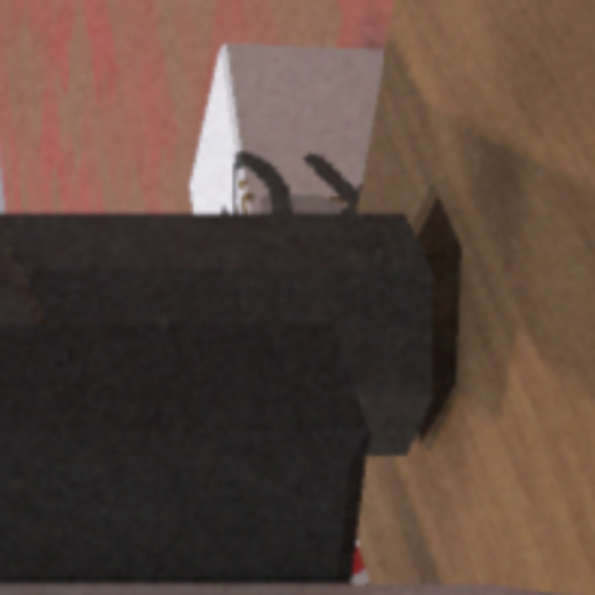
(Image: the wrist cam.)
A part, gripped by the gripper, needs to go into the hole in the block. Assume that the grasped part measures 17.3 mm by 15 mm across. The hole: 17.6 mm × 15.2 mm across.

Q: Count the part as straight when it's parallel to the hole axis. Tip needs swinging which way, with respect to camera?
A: Away from the camera.

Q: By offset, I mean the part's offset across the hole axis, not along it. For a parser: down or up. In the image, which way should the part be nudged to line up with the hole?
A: up

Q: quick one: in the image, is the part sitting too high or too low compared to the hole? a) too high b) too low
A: b

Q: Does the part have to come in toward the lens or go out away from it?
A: out

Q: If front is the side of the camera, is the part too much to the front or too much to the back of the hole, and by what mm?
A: Too much to the front, 2.4 mm.

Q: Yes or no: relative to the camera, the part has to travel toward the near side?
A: No

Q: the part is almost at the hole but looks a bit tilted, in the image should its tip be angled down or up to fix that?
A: its tip should be angled down.
